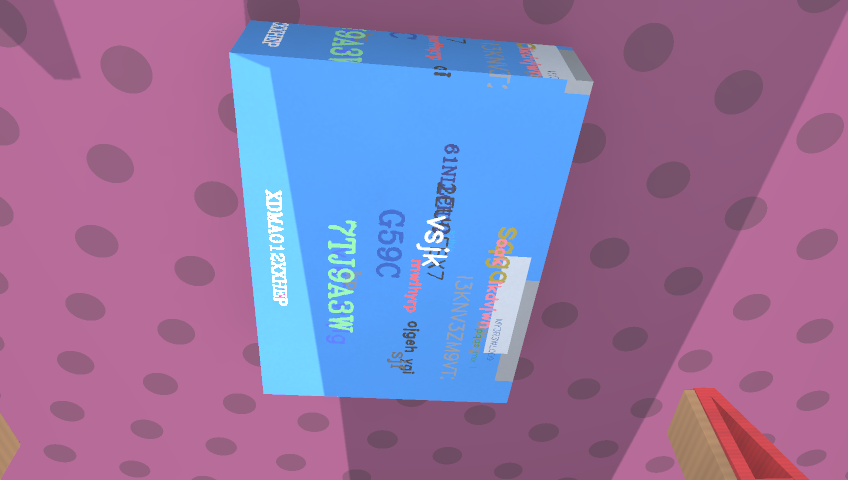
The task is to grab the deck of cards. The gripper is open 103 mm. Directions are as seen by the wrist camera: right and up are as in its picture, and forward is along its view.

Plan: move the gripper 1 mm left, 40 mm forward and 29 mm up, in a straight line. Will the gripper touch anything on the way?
No
